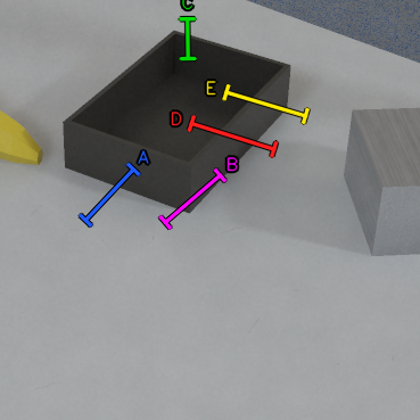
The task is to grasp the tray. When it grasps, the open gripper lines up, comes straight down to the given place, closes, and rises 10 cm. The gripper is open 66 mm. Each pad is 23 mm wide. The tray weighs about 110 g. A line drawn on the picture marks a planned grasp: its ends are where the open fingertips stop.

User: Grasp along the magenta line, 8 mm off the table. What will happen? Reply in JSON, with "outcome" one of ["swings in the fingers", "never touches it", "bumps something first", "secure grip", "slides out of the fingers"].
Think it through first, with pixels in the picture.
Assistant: Open fingertips: [165, 222] and [220, 175]
Way in: a finger hits the tray at [219, 138].
Answer: {"outcome": "bumps something first"}
